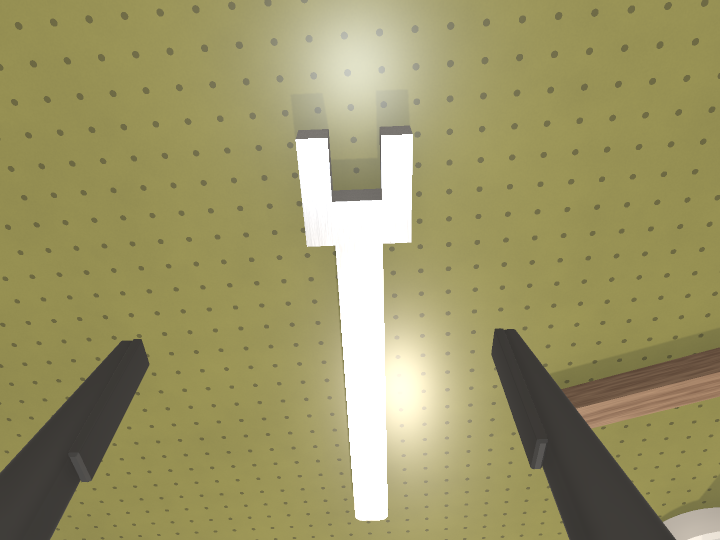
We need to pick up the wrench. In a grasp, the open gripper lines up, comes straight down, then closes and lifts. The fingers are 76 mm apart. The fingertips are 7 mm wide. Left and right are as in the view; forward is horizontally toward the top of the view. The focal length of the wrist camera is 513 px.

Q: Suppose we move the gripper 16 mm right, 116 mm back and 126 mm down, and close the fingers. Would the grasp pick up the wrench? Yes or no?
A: Yes

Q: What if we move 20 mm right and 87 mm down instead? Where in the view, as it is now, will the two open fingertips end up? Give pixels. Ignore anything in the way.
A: (282, 194) and (491, 188)

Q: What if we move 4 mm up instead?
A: (140, 363) and (496, 353)

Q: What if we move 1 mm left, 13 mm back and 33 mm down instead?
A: (191, 309) and (455, 301)

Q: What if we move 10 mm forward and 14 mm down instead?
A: (156, 277) and (484, 268)

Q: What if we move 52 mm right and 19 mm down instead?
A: (380, 299) and (681, 290)

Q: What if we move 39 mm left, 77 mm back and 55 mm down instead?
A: (136, 413) and (332, 407)
